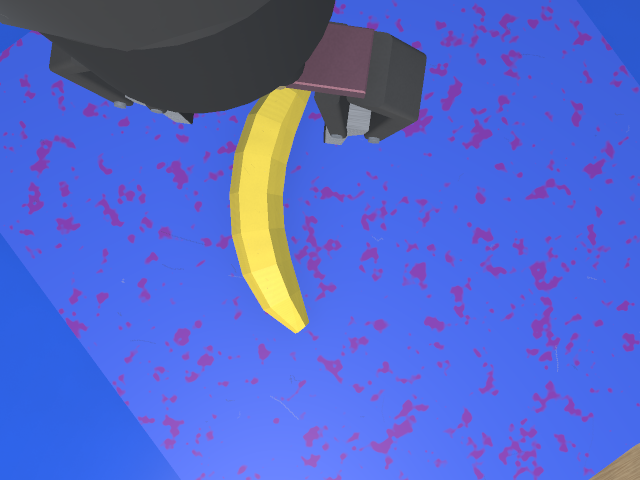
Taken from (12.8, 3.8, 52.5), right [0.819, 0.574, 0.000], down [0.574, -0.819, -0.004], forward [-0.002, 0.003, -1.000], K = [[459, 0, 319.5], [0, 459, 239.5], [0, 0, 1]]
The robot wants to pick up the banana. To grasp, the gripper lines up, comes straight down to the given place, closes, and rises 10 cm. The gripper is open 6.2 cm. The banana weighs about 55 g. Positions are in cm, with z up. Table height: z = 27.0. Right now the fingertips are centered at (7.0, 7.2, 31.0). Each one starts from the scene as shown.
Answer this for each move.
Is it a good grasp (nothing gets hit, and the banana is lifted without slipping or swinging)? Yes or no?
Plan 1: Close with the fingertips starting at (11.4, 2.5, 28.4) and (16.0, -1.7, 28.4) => No
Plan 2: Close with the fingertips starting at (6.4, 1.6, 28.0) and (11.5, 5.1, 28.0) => Yes
